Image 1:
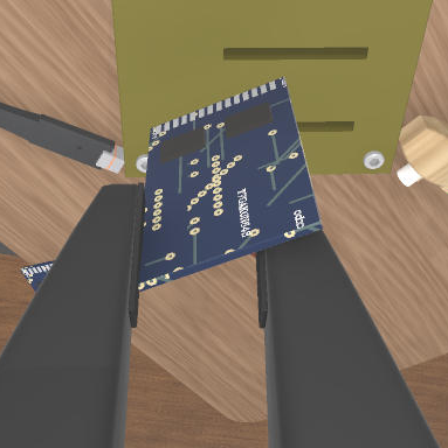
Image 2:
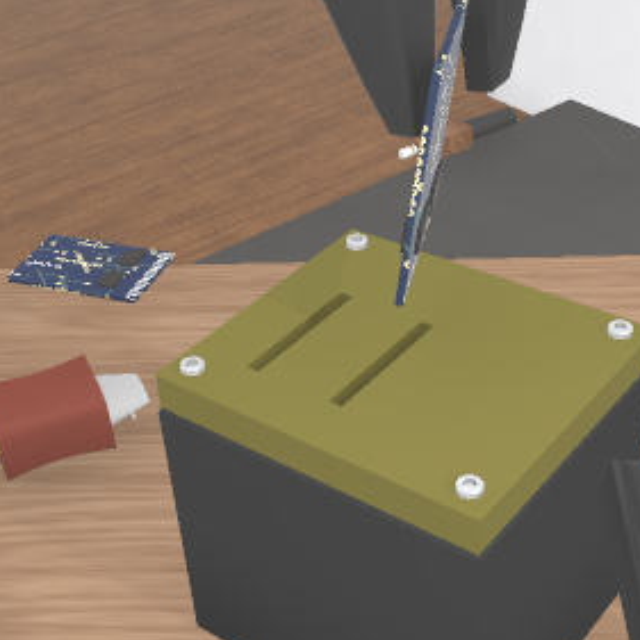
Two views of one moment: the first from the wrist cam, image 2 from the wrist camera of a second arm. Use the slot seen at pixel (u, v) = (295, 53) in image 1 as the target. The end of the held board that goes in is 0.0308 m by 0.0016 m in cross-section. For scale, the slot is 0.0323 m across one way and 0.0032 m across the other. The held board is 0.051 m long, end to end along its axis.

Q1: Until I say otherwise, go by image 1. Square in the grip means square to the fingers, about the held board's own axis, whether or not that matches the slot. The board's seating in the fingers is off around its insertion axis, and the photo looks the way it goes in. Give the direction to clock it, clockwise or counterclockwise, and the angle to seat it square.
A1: clockwise, 24.1°
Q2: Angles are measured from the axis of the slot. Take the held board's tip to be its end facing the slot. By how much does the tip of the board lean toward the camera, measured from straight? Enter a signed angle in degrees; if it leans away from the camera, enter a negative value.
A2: -9.5°
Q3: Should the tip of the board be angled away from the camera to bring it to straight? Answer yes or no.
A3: no
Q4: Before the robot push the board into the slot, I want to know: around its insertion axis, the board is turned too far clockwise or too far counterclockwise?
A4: Too far counterclockwise
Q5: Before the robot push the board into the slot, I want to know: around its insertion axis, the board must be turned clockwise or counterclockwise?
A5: Clockwise
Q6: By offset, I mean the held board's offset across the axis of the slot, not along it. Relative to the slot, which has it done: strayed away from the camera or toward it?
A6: away
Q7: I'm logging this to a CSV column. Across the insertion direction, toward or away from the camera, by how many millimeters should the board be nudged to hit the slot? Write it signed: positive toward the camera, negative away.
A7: 1.4
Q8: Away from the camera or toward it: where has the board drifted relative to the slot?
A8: Away from it
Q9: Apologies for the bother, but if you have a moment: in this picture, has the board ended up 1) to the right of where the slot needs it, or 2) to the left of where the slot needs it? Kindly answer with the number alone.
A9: 2
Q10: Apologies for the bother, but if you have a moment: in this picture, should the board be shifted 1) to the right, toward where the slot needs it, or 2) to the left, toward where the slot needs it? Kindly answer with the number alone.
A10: 1
